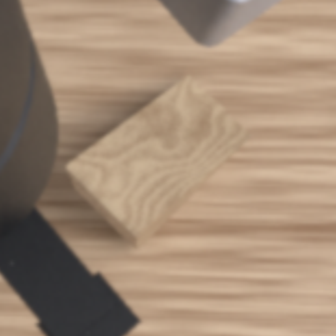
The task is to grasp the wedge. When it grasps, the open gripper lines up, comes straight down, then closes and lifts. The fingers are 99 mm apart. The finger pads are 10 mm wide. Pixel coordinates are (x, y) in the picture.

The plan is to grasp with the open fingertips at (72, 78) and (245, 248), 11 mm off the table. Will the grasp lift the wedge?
Yes.
